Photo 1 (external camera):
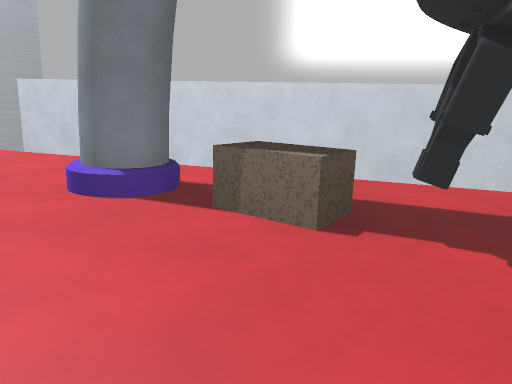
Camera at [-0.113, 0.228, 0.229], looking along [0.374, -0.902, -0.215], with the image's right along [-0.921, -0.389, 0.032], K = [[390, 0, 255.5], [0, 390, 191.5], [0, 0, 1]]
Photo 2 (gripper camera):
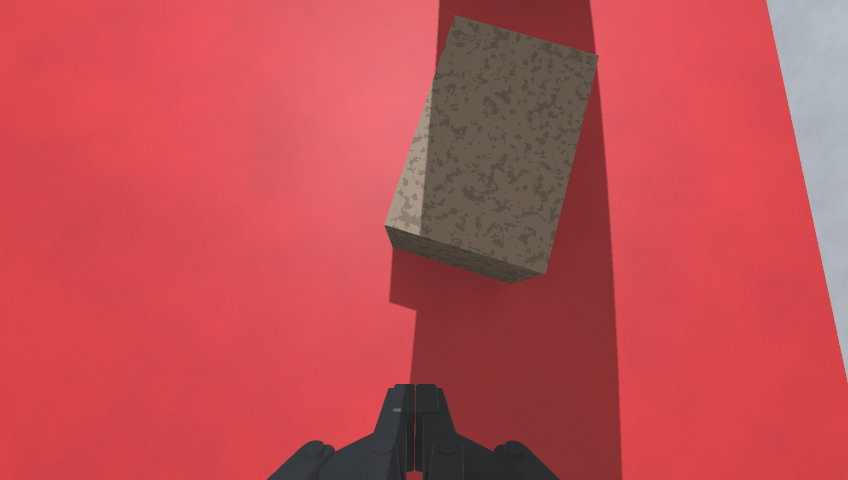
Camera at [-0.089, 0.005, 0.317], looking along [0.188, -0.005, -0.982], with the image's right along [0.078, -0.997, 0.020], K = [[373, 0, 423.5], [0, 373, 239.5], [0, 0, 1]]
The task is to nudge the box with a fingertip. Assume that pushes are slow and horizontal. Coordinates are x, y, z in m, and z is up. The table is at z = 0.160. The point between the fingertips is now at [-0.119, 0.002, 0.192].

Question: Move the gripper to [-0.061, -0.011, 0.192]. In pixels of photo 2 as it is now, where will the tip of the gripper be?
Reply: [467, 232]

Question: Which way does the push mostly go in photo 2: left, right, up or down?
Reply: up

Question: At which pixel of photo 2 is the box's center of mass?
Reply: [485, 161]

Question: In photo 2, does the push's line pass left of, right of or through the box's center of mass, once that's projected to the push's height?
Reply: Through it

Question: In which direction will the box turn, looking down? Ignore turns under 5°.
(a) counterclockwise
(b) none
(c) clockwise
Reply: b

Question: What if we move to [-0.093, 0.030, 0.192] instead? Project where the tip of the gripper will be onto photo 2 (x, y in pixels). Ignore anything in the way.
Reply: [335, 317]

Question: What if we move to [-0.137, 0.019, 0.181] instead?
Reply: [361, 453]

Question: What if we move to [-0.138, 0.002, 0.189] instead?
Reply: [410, 472]

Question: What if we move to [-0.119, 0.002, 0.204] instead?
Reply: [415, 421]

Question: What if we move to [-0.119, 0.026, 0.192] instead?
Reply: [340, 405]
